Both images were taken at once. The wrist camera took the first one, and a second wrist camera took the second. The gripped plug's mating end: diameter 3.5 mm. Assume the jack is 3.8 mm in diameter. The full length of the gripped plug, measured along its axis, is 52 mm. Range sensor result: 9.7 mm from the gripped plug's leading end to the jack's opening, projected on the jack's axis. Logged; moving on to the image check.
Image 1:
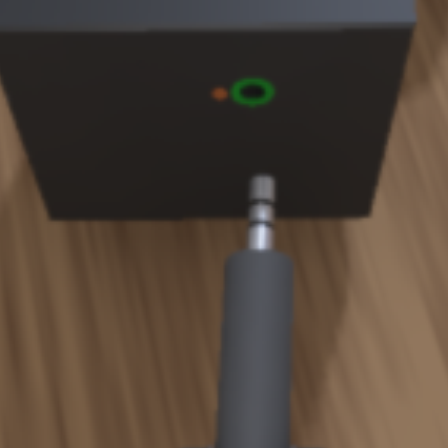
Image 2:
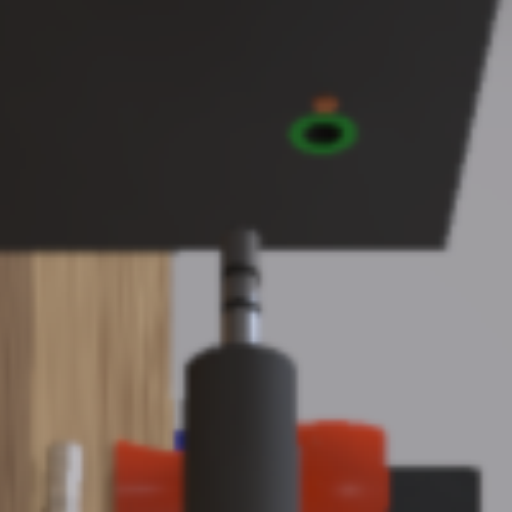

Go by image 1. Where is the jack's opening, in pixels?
(252, 91)
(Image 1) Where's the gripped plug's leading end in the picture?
(262, 179)
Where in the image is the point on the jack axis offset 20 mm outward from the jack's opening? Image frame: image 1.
(254, 214)
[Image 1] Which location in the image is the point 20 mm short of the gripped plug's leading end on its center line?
(257, 303)
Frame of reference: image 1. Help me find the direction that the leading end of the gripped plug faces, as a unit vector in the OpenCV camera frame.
[0.04, -0.92, 0.38]
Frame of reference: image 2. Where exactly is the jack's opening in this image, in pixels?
(323, 133)
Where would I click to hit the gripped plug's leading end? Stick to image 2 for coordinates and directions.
(239, 235)
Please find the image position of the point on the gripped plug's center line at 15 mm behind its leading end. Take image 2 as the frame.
(240, 382)
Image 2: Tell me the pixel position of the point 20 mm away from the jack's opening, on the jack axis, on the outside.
(328, 329)
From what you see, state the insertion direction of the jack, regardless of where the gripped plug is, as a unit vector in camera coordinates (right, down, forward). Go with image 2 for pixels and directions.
[0.00, -0.93, 0.37]
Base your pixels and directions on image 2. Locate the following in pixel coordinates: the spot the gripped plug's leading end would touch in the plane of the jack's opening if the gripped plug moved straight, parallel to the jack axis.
(239, 142)
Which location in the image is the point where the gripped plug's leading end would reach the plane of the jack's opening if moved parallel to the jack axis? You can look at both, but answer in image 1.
(261, 123)
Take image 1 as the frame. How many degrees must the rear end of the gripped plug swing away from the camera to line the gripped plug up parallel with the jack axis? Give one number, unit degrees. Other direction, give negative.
0
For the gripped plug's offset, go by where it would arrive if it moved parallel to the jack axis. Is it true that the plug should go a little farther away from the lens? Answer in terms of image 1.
No
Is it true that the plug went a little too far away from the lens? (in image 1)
Yes
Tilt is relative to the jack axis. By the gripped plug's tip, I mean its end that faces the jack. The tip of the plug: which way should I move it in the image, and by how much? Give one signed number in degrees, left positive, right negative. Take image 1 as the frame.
3°
